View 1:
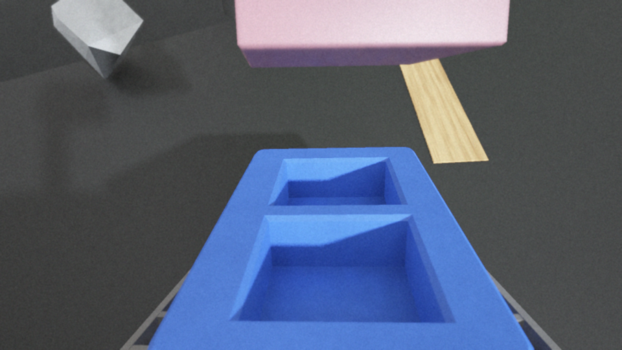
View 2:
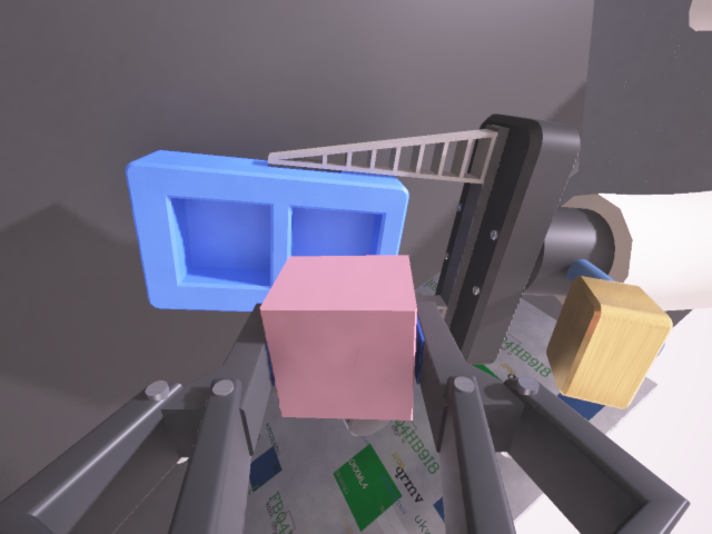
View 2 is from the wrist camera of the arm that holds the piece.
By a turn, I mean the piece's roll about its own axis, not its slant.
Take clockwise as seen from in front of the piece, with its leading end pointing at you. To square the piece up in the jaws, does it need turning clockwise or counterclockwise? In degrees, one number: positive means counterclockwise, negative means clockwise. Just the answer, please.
3
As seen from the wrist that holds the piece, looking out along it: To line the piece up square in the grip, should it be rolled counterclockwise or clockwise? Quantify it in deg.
clockwise, 3°
